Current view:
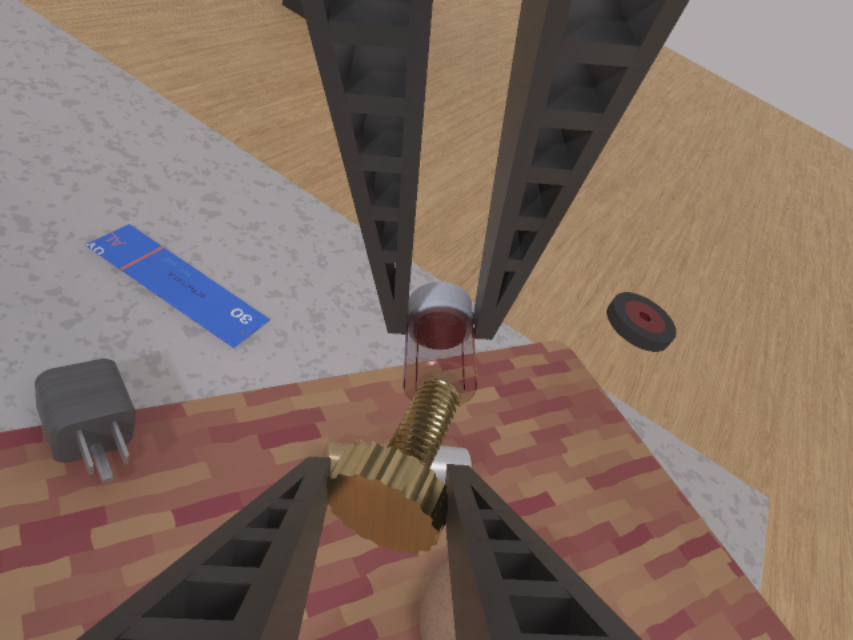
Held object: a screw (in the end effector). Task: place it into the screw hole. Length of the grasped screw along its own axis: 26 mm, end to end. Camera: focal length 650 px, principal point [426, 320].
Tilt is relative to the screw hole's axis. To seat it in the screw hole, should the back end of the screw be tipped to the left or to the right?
right

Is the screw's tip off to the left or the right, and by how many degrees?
The right, 21.3°

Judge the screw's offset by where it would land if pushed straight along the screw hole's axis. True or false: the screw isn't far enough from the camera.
True

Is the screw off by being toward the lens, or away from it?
Toward the lens, 2.7 mm.

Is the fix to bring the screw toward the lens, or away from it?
Away from the lens, 2.7 mm.
